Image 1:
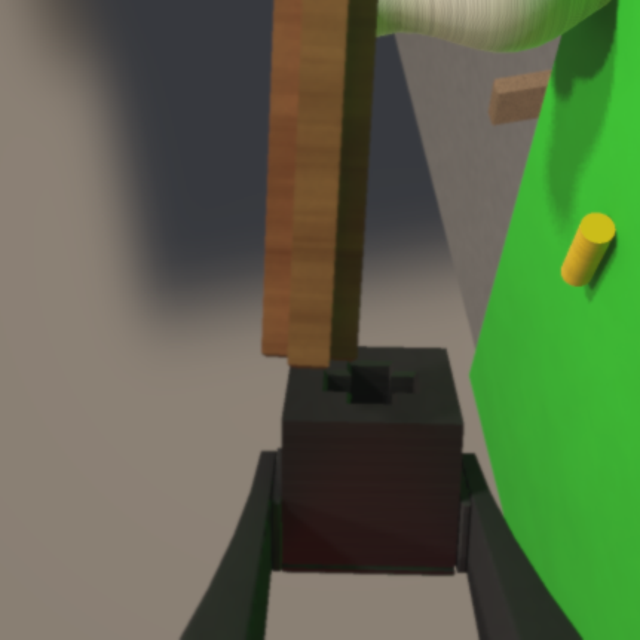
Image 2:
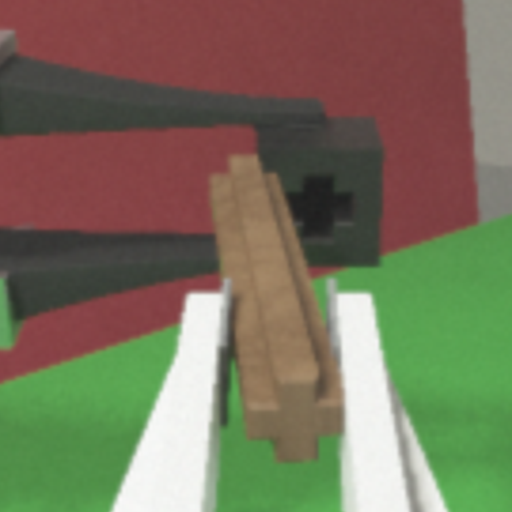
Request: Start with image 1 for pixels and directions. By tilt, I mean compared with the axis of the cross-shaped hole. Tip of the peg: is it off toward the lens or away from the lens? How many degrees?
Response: Toward the lens, 6°

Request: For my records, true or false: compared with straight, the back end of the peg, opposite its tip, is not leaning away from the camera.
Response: False

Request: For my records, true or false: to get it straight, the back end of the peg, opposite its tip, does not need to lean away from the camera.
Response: True

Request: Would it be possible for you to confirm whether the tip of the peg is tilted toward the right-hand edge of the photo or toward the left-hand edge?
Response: It is tilted toward the left-hand edge.

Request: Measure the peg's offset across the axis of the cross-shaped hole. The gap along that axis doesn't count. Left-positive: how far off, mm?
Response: 9.1 mm

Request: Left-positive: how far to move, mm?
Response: -9.1 mm

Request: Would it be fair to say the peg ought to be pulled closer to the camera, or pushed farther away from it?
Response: pushed

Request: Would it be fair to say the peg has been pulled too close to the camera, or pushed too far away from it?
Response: pulled

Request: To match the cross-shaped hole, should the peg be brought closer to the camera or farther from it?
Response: Farther
